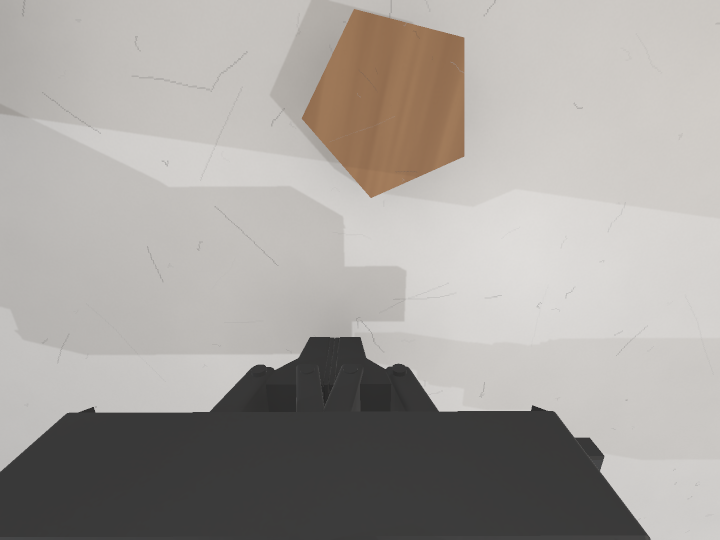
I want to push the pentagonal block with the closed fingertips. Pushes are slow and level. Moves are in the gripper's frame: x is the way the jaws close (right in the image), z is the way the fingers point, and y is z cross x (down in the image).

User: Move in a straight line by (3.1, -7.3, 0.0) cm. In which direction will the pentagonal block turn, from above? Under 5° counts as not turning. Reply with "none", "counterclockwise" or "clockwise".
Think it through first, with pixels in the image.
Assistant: The push goes from (335, 351) to (428, 152).
In the image, it goes mostly up.
The center of mass is at (388, 112).
The push's line passes right of the center of mass.
Pushing up, right of the center of mass, turns it counterclockwise.
Answer: counterclockwise

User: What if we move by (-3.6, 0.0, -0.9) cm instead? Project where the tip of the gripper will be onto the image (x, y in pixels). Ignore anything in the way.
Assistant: (233, 365)

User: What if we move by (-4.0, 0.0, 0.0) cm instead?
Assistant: (231, 351)
